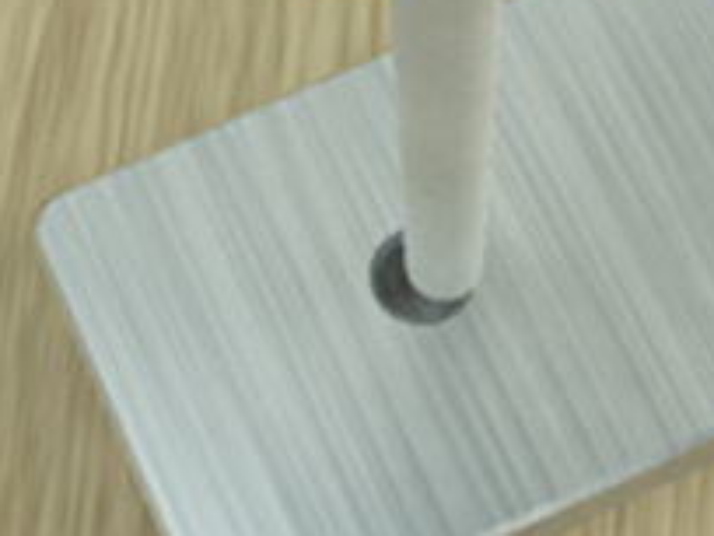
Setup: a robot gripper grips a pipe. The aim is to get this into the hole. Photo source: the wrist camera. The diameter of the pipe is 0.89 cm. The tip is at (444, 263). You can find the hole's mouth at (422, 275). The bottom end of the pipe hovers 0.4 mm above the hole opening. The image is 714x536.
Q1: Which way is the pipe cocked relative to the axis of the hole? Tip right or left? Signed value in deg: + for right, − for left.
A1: 0

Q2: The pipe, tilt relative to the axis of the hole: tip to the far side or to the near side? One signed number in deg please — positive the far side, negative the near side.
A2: 3

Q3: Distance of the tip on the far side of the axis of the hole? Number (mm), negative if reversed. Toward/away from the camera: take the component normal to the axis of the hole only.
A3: 1.3

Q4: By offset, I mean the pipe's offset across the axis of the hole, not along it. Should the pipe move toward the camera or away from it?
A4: toward
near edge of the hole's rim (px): (422, 317)
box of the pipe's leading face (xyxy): [406, 226, 482, 299]
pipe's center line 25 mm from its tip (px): (444, 192)
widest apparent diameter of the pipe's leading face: 76 px
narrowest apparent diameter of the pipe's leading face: 73 px
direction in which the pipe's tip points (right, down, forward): [0.01, 0.18, 0.98]
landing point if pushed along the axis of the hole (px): (444, 264)
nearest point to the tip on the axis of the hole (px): (422, 274)
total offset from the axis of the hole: 2.9 mm
